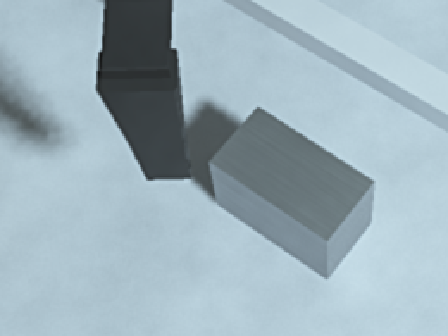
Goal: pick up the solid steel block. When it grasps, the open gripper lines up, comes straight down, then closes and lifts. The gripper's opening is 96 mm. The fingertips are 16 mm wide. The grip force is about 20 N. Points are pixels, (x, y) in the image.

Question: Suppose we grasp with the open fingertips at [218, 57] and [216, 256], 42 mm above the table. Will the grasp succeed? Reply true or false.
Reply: false
